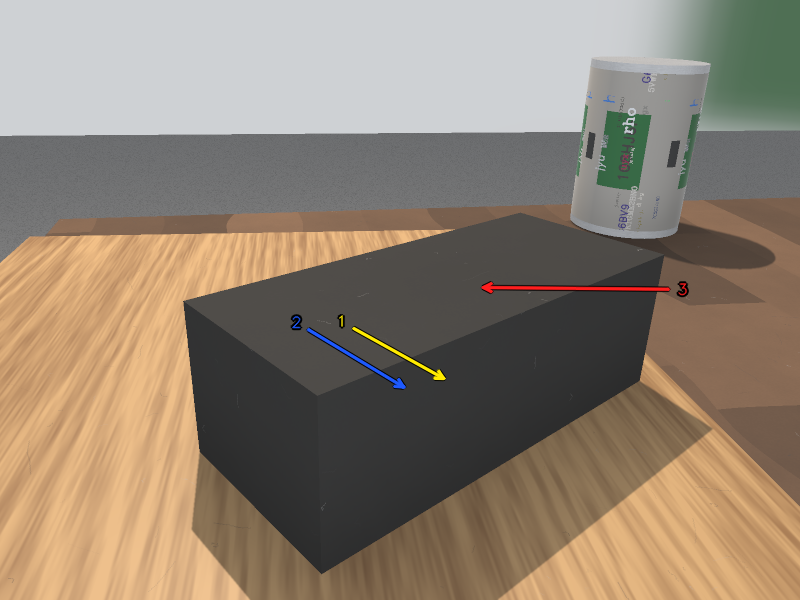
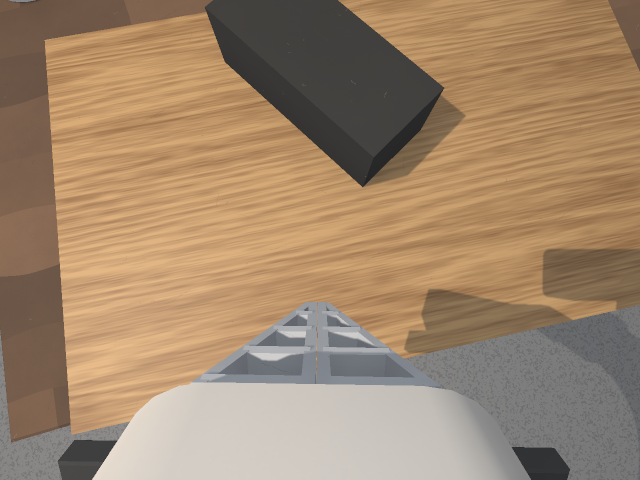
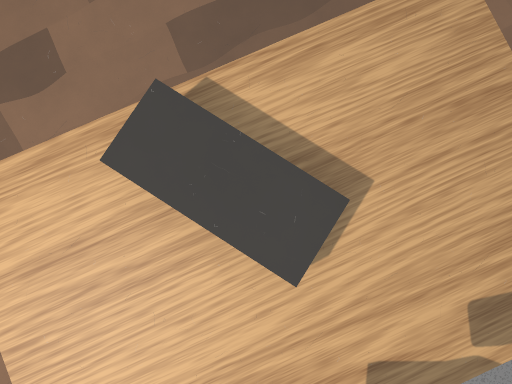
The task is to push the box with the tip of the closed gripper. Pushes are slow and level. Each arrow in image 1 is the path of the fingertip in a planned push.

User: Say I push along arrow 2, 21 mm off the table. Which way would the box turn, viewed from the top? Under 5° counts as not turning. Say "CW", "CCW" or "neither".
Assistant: CCW
